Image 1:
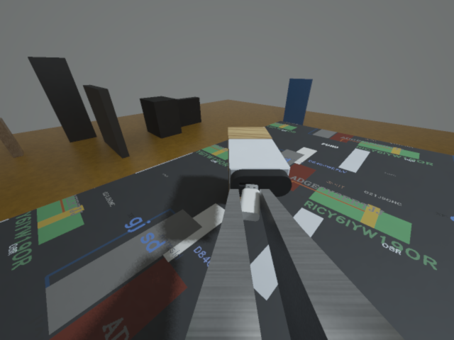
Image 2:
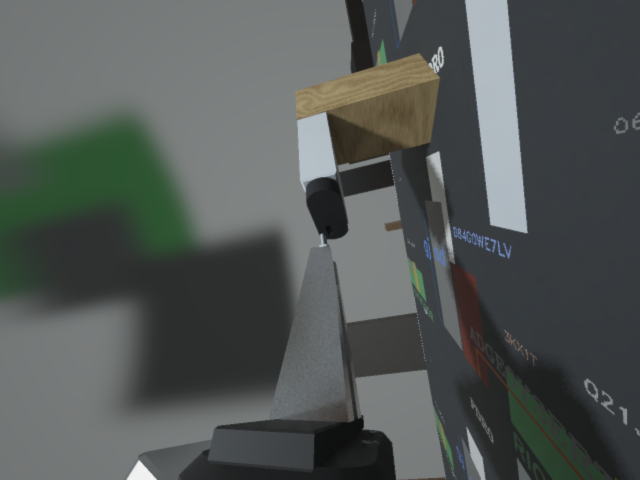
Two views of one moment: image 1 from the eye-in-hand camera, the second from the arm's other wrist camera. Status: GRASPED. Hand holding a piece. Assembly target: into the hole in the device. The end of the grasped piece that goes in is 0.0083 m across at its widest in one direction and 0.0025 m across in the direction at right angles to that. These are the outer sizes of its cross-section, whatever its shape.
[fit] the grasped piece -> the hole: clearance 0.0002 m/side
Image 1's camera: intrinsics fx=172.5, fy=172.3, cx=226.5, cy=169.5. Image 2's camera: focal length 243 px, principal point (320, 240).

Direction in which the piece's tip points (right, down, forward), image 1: [0.17, -0.50, 0.85]
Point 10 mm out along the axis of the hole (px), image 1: (246, 193)
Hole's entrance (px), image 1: (245, 184)
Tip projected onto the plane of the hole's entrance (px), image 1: (250, 180)
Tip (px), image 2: (323, 236)

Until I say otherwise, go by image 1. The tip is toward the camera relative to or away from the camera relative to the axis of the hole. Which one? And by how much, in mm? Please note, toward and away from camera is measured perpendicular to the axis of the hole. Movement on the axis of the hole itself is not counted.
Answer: Toward, 2.4 mm

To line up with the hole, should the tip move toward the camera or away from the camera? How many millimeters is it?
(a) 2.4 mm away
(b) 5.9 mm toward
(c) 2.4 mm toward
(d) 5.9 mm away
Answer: a
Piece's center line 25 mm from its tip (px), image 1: (249, 213)
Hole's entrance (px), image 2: (329, 230)
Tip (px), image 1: (251, 185)
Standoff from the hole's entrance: 6.1 mm

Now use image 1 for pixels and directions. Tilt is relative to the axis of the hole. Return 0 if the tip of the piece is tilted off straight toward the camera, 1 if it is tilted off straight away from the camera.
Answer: 1

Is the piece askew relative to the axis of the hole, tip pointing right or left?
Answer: Right

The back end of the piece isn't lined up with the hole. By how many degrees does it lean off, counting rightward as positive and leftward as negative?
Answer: -9°
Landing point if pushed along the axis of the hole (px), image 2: (322, 228)
